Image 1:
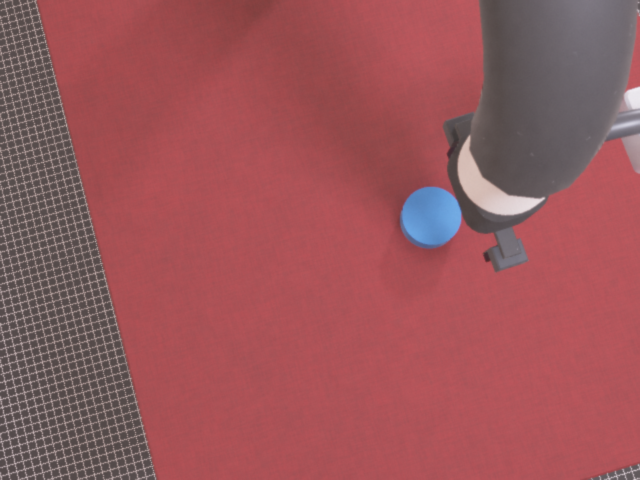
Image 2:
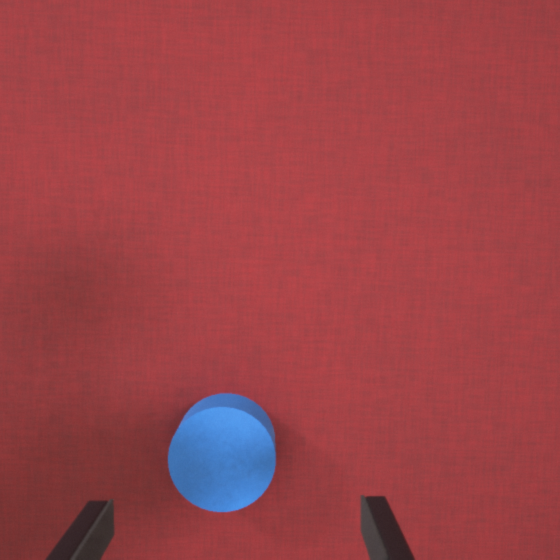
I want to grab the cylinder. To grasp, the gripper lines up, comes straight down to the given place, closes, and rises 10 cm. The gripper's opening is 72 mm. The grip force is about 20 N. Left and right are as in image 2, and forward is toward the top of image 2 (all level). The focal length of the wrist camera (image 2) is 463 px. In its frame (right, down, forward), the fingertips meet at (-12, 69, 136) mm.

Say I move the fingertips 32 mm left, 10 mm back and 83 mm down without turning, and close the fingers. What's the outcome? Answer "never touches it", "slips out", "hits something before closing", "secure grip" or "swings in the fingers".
hits something before closing

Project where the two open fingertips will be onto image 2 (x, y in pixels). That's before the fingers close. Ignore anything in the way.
(106, 437) and (259, 435)

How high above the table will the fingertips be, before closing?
12 mm

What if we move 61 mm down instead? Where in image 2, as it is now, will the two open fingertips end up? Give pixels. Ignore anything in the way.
(162, 434) and (332, 432)

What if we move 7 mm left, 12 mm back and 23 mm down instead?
(117, 512) and (327, 508)

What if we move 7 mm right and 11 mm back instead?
(139, 554) and (383, 549)
